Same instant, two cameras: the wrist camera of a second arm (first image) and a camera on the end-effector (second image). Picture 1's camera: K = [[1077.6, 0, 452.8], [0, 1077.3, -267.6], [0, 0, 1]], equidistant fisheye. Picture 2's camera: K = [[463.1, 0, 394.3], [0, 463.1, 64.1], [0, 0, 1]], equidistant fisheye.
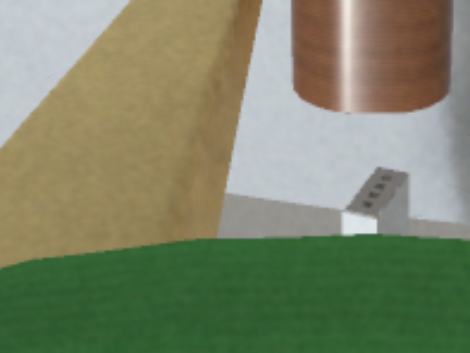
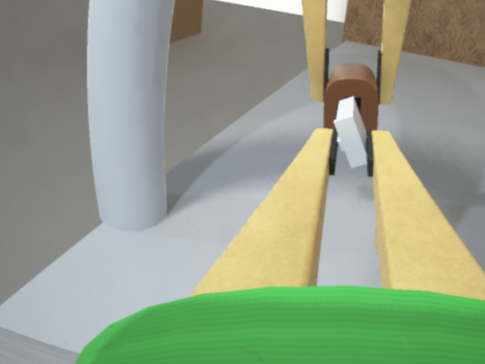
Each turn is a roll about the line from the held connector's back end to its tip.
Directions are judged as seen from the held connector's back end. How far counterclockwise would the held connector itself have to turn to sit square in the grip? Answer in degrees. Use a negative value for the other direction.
-21

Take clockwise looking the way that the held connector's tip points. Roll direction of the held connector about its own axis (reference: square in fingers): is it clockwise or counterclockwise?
counterclockwise

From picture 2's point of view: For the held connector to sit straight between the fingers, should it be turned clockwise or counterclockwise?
clockwise

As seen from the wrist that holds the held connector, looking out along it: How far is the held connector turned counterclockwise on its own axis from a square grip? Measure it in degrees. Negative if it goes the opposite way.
21
